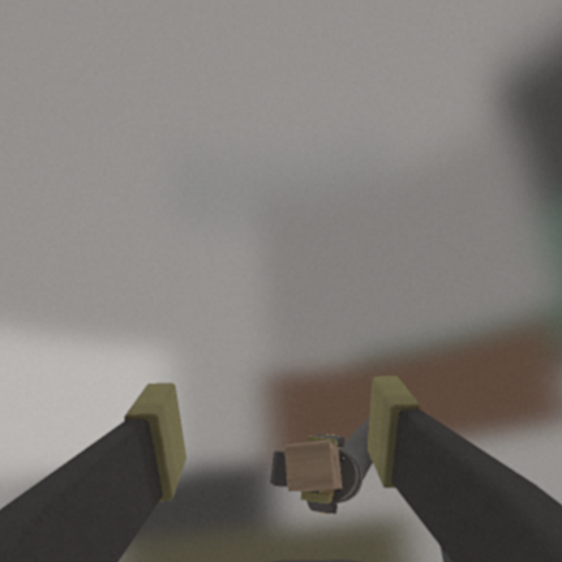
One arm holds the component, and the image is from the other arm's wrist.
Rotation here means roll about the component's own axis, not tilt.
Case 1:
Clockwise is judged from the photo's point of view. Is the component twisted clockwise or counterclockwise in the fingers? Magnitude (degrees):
counterclockwise, 12°
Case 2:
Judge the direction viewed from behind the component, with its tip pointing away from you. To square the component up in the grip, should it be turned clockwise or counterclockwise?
counterclockwise
